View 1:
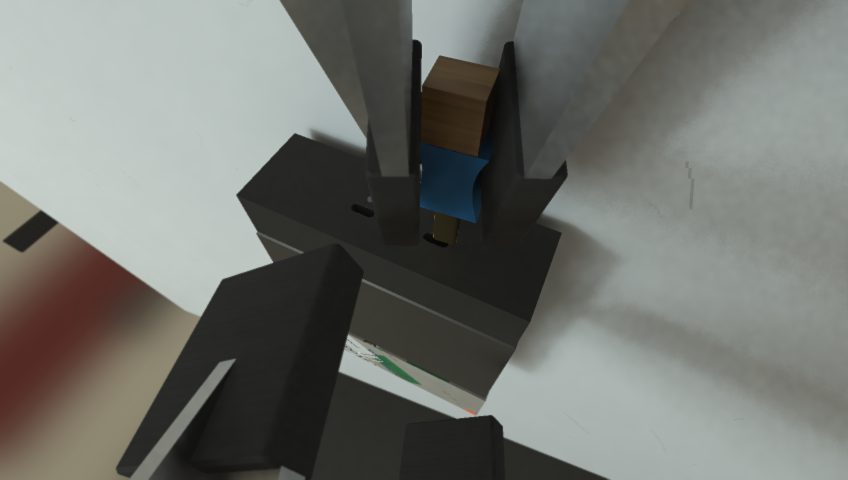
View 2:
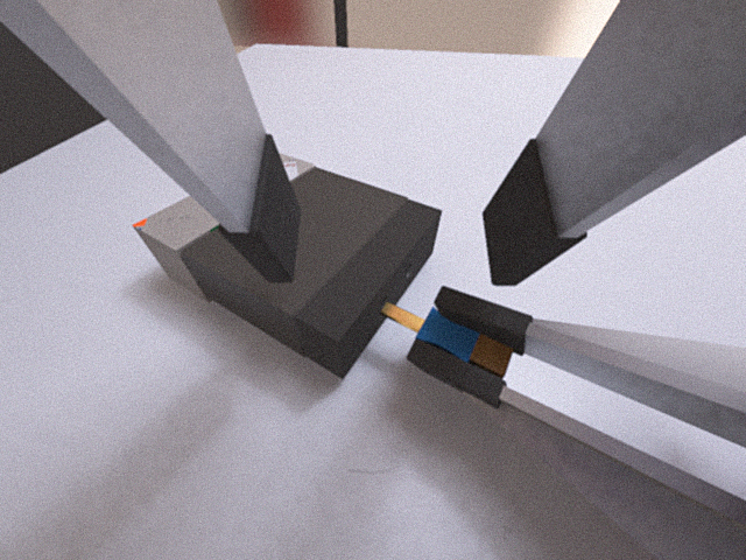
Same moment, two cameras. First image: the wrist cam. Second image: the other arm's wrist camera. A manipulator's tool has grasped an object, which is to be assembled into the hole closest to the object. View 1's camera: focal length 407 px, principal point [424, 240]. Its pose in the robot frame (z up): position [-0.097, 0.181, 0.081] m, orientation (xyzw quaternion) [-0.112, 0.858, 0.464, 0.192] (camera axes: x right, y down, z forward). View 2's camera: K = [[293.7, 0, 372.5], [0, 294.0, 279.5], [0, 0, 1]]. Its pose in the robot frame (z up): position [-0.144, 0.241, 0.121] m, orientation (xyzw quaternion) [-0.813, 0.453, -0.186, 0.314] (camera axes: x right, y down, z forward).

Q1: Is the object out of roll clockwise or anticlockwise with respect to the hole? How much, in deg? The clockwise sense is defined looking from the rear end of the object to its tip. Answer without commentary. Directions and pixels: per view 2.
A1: Anticlockwise, 6°
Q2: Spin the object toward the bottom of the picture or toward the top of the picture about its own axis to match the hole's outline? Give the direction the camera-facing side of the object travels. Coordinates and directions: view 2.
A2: Up
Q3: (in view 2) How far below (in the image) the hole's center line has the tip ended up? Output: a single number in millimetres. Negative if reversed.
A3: 2.2
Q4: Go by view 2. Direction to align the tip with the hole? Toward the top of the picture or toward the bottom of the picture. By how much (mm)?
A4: Up, 2.2 mm
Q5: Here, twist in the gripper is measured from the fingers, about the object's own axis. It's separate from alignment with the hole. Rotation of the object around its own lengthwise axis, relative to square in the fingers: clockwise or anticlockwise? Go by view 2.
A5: Clockwise
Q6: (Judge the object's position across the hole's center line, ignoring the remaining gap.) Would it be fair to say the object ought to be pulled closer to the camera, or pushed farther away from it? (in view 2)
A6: pushed
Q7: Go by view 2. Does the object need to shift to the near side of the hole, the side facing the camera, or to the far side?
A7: far
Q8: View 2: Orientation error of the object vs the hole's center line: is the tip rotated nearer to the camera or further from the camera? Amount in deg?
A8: 0°
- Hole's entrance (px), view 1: [436, 239]
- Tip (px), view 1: [444, 239]
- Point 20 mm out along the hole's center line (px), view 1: [439, 194]
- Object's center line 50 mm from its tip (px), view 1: [461, 79]
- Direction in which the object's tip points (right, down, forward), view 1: [-0.01, 0.54, 0.84]
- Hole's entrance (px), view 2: [383, 301]
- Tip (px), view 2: [383, 307]
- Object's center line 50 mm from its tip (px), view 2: [504, 367]
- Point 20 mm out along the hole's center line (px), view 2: [426, 322]
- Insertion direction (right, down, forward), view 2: [-0.85, -0.39, 0.34]
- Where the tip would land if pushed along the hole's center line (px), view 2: [380, 306]
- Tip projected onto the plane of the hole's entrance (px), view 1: [444, 242]
